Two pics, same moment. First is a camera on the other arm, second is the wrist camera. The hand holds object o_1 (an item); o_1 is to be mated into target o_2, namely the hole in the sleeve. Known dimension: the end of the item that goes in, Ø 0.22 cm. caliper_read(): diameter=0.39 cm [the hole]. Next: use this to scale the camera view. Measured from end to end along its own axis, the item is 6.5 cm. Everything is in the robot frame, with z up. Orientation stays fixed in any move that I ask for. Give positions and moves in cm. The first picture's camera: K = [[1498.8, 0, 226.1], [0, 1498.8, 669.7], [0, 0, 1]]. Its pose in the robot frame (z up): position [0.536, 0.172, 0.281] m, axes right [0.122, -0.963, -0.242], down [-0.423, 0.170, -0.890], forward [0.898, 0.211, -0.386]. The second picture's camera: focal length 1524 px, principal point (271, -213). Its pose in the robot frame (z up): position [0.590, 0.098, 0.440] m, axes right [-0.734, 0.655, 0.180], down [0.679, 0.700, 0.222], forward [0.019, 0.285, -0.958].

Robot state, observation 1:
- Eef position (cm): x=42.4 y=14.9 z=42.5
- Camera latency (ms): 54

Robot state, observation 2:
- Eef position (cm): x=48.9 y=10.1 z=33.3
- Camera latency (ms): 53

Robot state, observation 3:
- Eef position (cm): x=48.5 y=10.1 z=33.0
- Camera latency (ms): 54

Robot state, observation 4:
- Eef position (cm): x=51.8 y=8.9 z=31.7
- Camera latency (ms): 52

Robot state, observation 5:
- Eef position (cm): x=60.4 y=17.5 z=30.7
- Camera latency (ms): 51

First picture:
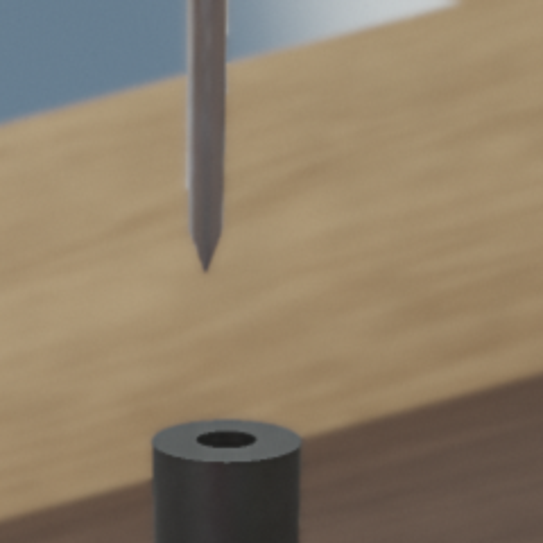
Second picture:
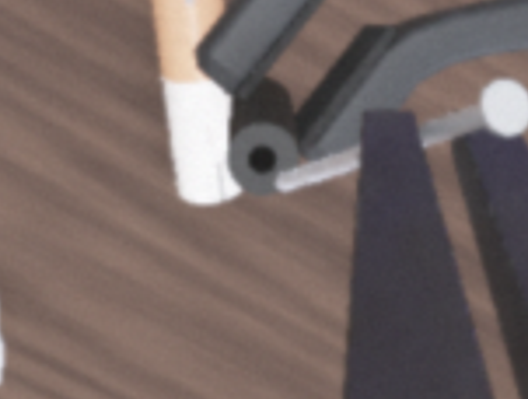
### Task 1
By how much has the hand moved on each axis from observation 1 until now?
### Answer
x=18.0 y=2.6 z=-11.8

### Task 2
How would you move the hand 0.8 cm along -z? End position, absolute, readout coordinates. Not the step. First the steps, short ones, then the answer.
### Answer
Now at x=60.4 y=17.5 z=30.7
Move by x=0.0 y=0.0 z=-0.8
x: 60.4 + 0.0 = 60.4
y: 17.5 + 0.0 = 17.5
z: 30.7 - 0.8 = 29.9
Answer: x=60.4 y=17.5 z=29.9

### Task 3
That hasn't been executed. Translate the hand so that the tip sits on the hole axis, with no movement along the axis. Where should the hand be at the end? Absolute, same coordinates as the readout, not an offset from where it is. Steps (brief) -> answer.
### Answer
Now at x=60.4 y=17.5 z=30.7
Move by x=0.1 y=-0.1 z=0.0
x: 60.4 + 0.1 = 60.5
y: 17.5 - 0.1 = 17.4
z: 30.7 + 0.0 = 30.7
Answer: x=60.5 y=17.4 z=30.7
